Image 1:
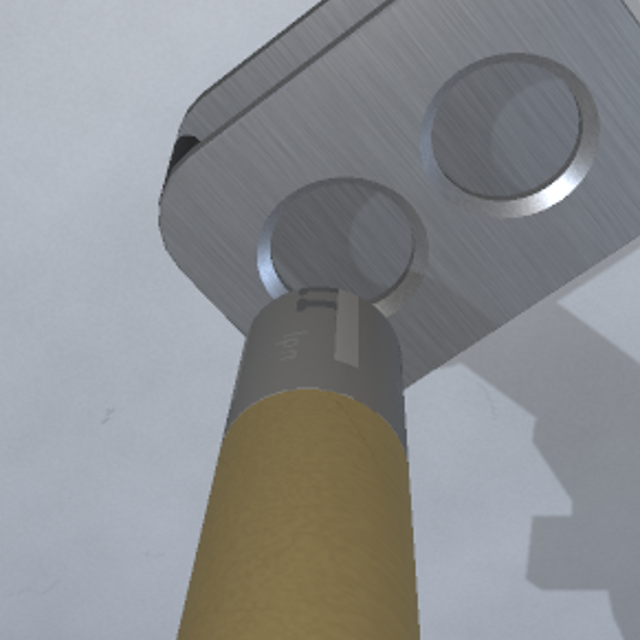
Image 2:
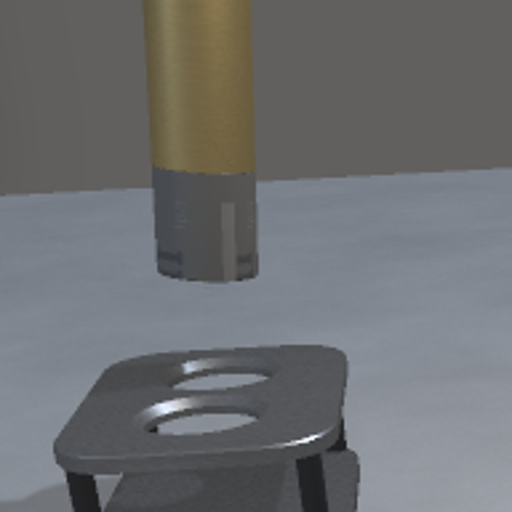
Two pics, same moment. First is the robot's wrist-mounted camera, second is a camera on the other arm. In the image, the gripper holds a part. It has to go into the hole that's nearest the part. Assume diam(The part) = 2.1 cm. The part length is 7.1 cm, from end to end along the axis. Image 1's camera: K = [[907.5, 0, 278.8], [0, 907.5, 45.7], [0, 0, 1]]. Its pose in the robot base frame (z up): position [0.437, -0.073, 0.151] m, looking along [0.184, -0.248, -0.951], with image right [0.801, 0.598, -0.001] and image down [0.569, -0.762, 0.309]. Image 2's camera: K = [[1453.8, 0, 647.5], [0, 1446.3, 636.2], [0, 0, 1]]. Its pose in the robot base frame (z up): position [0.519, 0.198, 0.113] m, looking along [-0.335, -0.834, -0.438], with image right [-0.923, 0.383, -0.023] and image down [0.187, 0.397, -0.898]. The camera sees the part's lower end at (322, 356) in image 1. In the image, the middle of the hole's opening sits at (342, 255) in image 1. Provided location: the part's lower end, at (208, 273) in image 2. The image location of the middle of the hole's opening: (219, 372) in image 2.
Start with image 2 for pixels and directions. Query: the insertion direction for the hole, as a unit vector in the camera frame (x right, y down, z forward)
[0.02, 0.90, 0.44]
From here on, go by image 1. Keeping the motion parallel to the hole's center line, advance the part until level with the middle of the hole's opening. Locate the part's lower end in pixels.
(316, 272)
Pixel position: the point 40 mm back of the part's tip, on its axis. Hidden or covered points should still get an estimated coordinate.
(301, 609)
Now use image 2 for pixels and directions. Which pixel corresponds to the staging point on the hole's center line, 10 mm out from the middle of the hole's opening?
(212, 327)
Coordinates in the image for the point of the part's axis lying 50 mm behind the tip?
(198, 24)
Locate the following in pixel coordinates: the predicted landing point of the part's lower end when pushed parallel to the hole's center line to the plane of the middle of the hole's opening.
(222, 366)
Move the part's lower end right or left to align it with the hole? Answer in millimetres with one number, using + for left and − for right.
0.9
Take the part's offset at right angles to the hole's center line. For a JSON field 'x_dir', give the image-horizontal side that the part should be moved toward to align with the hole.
left
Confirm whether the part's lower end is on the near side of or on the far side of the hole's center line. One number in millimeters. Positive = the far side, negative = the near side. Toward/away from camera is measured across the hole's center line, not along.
5.0
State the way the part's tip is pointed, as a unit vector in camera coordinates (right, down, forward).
[-0.08, 0.91, 0.40]
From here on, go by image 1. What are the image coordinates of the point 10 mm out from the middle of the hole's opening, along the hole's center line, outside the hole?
(347, 291)
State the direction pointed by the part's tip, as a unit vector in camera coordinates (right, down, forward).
[0.09, -0.24, 0.97]
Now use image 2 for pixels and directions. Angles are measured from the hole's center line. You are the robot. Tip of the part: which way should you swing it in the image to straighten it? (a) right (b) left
a
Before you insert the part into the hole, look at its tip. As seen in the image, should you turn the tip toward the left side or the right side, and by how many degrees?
The right side, 6.4 degrees
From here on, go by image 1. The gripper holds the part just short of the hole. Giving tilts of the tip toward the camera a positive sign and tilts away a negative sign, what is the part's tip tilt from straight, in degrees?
-4.3°
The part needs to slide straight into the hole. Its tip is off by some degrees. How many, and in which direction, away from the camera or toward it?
4.3 degrees, away from the camera.
